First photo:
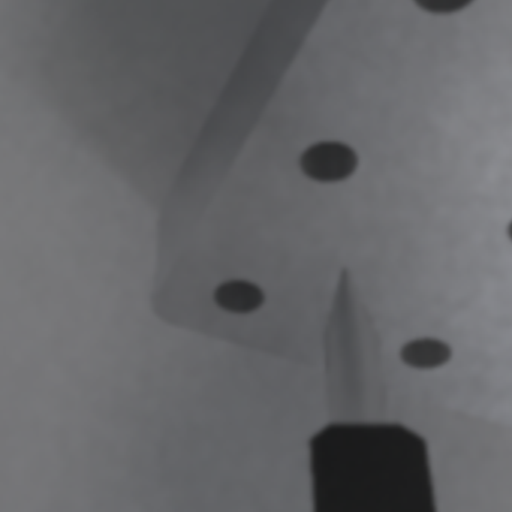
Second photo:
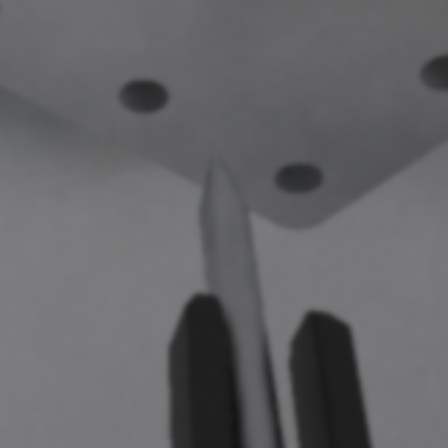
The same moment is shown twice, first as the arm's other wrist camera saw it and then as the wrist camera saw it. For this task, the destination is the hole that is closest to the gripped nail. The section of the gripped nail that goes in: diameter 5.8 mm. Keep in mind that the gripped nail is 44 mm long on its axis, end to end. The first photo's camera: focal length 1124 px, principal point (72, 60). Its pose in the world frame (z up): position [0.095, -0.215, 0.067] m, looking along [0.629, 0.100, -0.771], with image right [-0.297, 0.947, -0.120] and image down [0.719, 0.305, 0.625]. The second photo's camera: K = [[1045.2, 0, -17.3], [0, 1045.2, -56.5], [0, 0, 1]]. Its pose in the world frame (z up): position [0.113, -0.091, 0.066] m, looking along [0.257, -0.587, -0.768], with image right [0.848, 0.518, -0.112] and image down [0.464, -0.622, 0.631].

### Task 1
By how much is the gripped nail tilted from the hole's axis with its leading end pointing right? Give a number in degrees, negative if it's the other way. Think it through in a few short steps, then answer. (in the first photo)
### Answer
Leading end at (345, 270)
10 mm back along its center line: (352, 347)
If it were straight, that would be at (351, 344)
The difference has a component of 0.3 px right
At about 9.85 px/mm, that's 0.3 / 9.85 = 0.0 mm
Its back end leans asin(0.0 / 10) = 0° that way
=> 0
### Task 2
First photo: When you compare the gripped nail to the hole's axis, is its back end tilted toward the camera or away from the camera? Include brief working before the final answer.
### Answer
Leading end at (345, 270)
10 mm back along its center line: (352, 347)
If it were straight, that would be at (351, 344)
The difference has a component of 2.5 px away from the camera
At about 6.0 px/mm, that's 2.5 / 6.0 = 0.4 mm
Its back end leans asin(0.4 / 10) = 2° that way, so its leading end points toward the camera
=> Away
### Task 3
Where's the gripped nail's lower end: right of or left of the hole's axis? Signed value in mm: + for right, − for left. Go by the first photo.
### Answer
0.8
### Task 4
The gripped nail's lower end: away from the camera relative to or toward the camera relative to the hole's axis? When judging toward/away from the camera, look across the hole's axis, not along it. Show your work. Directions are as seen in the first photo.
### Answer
The first photo: leading end at (345, 270), hole at (328, 162)
The second photo: leading end at (215, 152), hole at (143, 96)
Let g be the gap along the axis, d the offset away from the first photo's camera, and s the offset to the right in the first photo
s ≈ 0.8 mm
In the first photo it looks 12.1 mm out along the axis: 0.69 g + 0.72 d = 12.1
In the second photo it looks 8.6 mm across the axis (right is positive): 0.99 d + 0.14 s = 8.6
Solving: g = 8.6 mm, d = 8.6 mm
=> Away
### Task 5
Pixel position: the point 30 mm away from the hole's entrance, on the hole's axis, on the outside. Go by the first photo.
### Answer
(347, 388)
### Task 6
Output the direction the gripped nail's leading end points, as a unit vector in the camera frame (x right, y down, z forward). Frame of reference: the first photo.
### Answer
[0.11, -0.66, 0.75]
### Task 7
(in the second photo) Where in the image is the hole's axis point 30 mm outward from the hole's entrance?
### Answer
(145, 306)
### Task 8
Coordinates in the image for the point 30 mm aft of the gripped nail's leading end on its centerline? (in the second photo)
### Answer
(246, 390)
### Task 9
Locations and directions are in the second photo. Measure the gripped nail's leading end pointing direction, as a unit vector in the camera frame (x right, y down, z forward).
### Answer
[0.07, -0.63, 0.77]
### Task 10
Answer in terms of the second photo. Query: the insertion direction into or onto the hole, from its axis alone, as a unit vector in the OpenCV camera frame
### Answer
[0.11, -0.63, 0.77]
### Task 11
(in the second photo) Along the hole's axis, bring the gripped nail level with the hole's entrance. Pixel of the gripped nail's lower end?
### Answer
(211, 99)
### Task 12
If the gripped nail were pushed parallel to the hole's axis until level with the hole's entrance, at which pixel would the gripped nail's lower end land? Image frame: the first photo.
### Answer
(340, 214)
